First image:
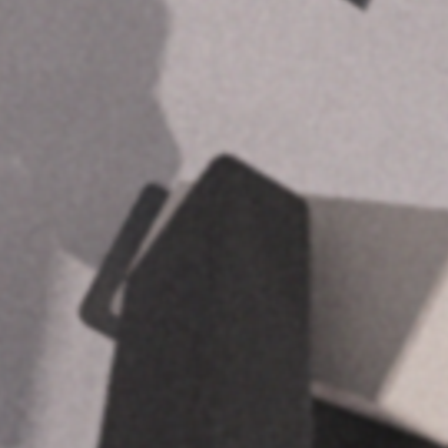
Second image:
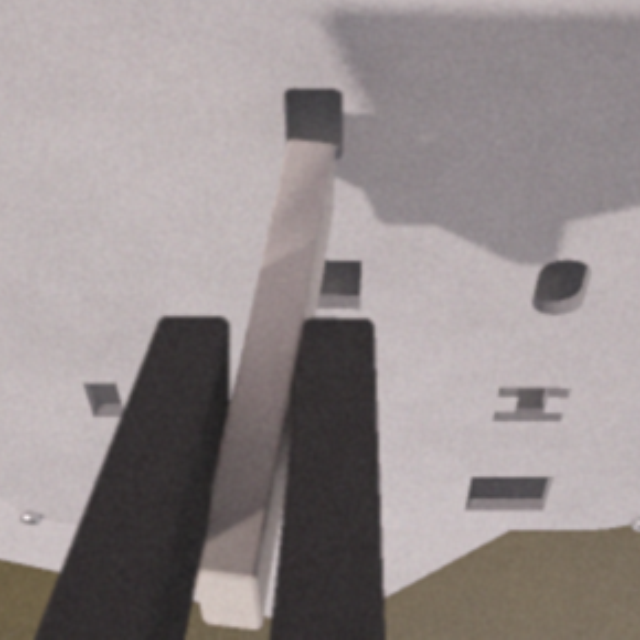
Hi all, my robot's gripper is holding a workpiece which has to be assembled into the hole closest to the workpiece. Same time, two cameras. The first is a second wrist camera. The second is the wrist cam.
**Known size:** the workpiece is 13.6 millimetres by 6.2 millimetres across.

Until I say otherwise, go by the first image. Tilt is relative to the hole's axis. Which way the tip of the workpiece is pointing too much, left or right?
It points too much to the left.

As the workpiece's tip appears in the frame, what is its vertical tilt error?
Tip tilted up

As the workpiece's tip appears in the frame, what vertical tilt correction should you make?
Tip tilted down

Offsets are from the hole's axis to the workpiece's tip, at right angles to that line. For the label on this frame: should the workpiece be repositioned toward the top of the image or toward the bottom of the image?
Bottom

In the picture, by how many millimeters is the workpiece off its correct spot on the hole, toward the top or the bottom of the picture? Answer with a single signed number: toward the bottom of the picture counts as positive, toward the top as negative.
-0.8 mm

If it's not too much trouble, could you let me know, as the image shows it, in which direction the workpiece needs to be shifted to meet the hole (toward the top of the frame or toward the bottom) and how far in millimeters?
Toward the bottom of the frame, 0.8 mm
